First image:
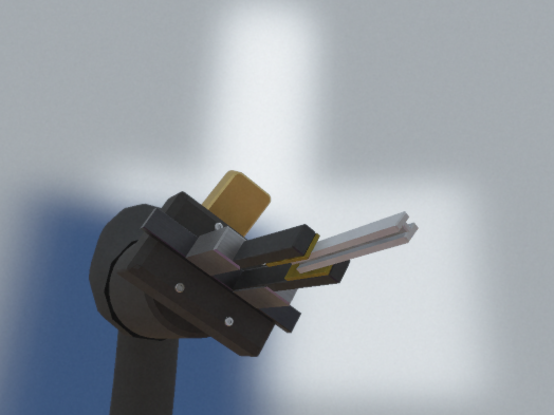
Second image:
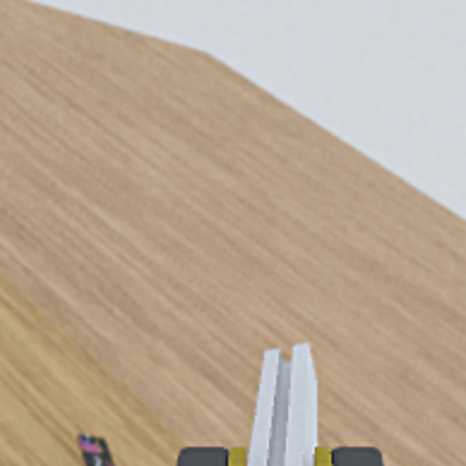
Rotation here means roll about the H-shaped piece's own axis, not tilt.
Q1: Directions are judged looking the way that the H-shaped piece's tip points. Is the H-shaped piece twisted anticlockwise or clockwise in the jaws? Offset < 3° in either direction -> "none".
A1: Anticlockwise
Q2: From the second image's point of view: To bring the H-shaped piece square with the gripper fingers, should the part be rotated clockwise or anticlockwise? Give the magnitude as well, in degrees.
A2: Clockwise, 13°
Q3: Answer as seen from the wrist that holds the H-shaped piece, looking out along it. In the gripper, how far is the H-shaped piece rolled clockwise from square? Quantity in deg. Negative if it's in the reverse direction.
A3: -13
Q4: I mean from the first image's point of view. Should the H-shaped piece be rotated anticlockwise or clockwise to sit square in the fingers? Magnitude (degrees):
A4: Anticlockwise, 13°
